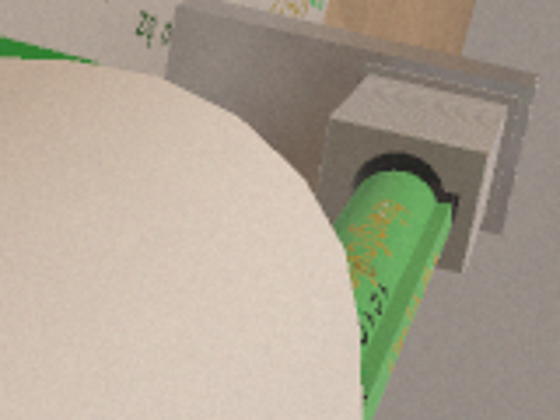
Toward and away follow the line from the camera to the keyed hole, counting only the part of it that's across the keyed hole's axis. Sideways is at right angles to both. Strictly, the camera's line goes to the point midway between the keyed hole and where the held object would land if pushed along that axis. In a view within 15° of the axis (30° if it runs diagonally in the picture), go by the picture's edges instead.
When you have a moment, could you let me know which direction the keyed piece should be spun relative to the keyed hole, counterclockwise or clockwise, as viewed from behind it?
Clockwise

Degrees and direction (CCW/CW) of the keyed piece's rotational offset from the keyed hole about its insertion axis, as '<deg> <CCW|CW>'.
12 CCW

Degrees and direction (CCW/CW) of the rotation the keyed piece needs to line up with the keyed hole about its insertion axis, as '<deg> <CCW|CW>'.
12 CW

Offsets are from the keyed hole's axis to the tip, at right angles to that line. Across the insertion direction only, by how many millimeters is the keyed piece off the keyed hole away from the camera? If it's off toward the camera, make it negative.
-1.5 mm

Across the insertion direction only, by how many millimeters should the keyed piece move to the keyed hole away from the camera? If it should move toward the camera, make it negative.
+1.5 mm

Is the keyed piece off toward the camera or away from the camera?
toward the camera
